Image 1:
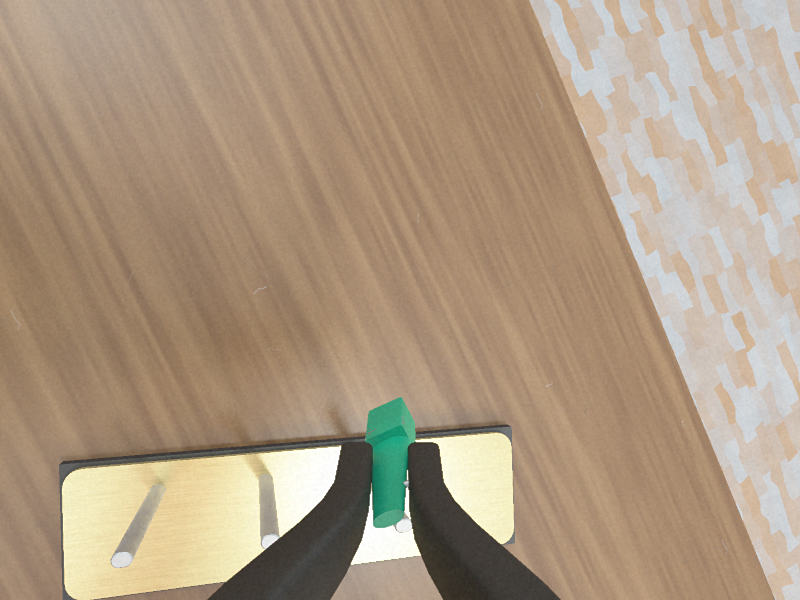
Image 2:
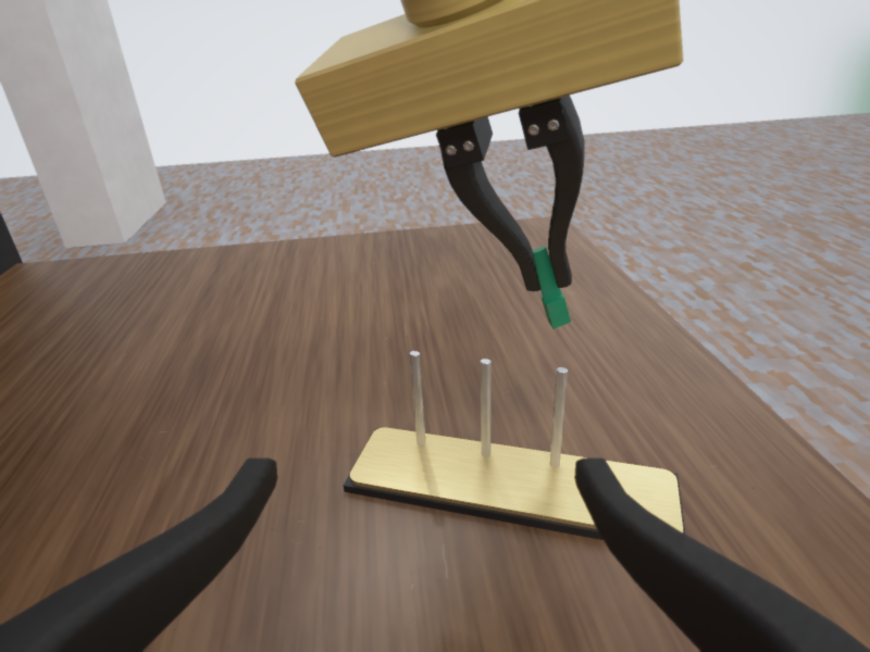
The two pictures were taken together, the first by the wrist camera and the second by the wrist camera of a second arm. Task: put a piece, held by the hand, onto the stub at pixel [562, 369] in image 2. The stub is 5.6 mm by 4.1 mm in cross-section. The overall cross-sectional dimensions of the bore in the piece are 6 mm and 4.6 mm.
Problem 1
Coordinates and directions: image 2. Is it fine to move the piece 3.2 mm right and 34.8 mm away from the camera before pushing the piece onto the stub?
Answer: Not yet. That move goes the wrong way. Tilt the piece's rear end 14° right and 14° away from the camera, pivoting on its leading end. Turn it 26° clockwise, as seen from its rear end. Shift the piece 3.2 mm right and 34.8 mm towards the camera. Then push it straight on.
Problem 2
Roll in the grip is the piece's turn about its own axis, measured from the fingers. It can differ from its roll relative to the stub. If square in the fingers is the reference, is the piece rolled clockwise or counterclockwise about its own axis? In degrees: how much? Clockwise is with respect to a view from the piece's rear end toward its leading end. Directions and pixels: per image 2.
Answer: counterclockwise, 26°
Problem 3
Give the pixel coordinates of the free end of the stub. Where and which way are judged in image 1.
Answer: (404, 526)
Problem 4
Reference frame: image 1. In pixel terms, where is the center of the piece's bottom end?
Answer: (391, 417)
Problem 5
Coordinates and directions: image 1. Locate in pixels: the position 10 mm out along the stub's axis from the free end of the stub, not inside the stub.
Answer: (412, 538)
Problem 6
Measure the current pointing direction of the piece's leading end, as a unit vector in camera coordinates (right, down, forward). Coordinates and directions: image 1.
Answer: [0.00, -0.24, 0.97]
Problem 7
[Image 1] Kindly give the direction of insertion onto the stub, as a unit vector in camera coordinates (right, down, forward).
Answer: [-0.24, 0.01, 0.97]
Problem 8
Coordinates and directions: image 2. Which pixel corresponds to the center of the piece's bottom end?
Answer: (559, 321)
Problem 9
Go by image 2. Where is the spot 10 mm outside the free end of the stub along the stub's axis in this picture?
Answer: (563, 352)
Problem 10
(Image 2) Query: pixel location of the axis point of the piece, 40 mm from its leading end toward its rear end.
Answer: (543, 263)
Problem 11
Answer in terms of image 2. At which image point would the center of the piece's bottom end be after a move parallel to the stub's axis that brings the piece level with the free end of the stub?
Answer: (558, 334)
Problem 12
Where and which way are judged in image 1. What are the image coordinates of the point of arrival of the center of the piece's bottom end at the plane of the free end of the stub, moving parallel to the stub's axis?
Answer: (385, 411)
